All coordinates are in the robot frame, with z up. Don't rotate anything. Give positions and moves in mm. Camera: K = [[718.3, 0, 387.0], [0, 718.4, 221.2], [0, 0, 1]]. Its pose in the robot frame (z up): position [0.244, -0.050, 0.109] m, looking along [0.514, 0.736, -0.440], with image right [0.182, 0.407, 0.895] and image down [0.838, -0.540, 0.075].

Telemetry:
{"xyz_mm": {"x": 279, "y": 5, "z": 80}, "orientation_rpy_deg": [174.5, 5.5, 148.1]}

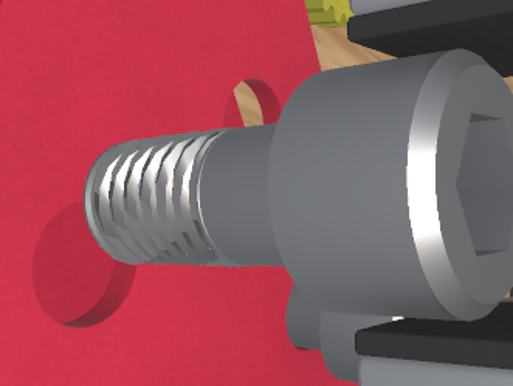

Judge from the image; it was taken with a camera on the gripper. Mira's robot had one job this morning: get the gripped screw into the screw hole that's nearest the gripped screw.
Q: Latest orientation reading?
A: [174.5, 5.5, 148.1]
